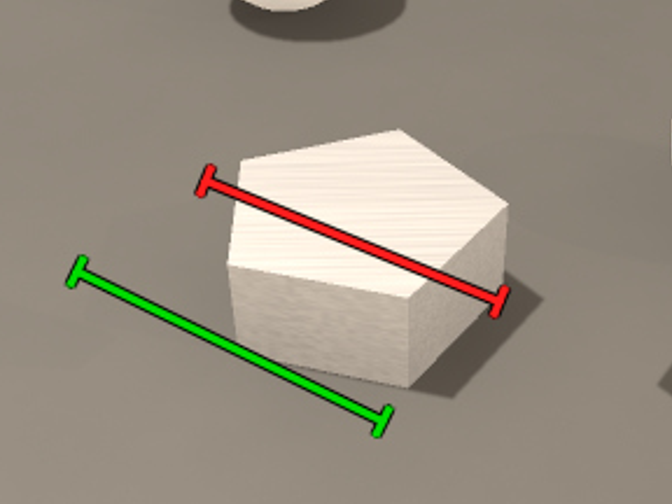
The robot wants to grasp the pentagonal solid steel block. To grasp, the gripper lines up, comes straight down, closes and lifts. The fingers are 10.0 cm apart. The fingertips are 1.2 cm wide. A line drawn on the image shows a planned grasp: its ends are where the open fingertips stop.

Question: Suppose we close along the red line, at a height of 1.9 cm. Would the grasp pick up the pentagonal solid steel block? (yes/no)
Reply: yes
